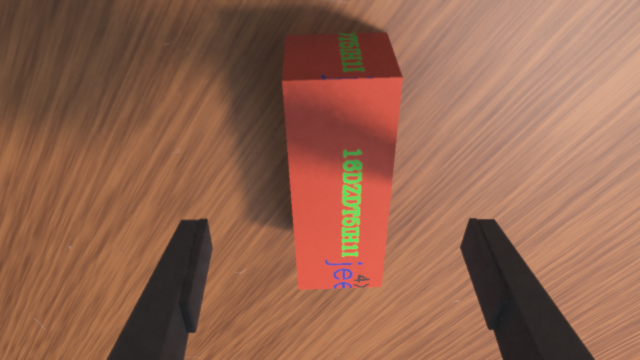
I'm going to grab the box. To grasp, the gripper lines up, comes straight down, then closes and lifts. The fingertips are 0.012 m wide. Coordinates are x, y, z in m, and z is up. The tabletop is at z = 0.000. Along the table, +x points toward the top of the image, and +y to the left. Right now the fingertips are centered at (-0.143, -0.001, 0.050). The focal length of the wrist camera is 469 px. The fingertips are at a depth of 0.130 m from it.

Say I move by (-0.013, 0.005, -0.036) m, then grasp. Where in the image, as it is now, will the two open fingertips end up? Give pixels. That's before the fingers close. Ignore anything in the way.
(218, 183) and (417, 183)

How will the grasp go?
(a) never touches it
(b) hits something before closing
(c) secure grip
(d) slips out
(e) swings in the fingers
c

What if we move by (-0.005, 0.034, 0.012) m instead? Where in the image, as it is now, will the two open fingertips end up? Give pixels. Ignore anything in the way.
(73, 282) and (344, 280)

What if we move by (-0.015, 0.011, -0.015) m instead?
(189, 233) and (408, 233)

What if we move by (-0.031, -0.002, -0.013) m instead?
(237, 268) and (443, 267)
